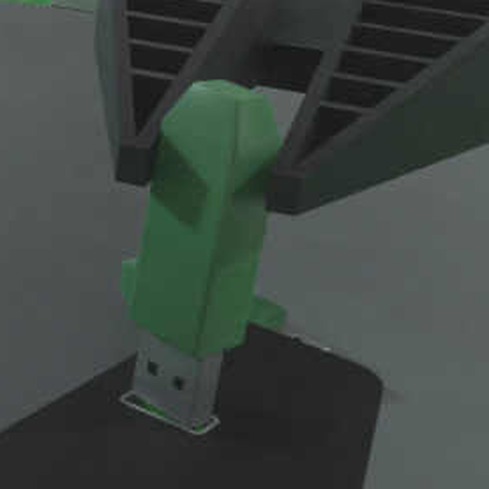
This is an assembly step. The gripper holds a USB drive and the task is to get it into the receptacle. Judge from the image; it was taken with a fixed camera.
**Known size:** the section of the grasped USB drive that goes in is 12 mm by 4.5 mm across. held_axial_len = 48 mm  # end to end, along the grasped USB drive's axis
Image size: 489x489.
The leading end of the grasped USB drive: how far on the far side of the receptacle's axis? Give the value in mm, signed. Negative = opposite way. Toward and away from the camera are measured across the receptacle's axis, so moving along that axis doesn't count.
0.0

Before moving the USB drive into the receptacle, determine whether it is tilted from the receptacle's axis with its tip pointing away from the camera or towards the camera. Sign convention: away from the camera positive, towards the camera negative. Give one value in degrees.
-3

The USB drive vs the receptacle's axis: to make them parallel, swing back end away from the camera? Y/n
No

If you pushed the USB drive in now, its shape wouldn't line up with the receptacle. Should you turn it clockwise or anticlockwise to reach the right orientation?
Turn it anticlockwise.

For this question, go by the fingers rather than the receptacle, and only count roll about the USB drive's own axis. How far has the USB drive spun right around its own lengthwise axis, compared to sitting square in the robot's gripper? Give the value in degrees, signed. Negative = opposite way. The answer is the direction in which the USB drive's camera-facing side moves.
-31
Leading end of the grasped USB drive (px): [169, 408]
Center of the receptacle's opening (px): [169, 409]
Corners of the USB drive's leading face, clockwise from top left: [129, 393], [151, 387], [210, 423], [188, 429]
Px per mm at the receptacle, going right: 7.0
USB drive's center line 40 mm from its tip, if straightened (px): [208, 148]
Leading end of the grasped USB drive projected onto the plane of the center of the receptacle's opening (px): [169, 409]
